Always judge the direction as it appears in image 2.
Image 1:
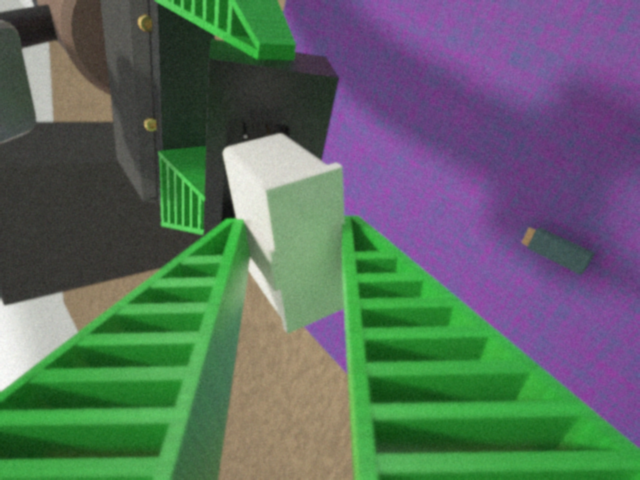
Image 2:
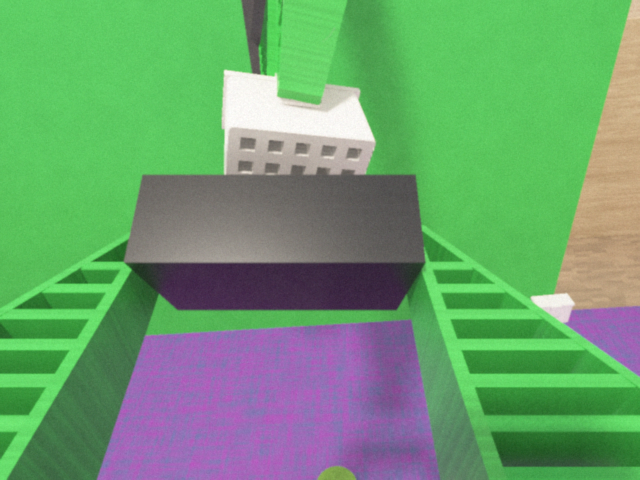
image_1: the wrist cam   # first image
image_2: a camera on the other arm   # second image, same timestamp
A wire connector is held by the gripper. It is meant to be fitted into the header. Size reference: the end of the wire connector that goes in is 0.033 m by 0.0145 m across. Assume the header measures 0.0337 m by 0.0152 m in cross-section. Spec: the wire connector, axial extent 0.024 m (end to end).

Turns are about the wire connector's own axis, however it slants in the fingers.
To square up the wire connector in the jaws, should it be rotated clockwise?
No
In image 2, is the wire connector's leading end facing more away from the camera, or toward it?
Toward
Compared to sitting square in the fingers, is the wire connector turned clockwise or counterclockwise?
Clockwise
